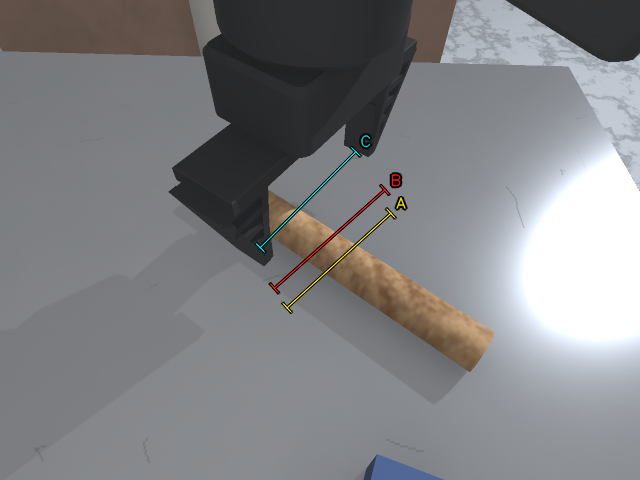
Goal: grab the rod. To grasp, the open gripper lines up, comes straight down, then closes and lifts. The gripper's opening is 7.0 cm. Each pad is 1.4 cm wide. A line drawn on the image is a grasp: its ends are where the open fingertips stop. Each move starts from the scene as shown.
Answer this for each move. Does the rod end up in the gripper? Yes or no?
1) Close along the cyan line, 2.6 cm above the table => No
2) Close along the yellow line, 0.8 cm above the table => Yes
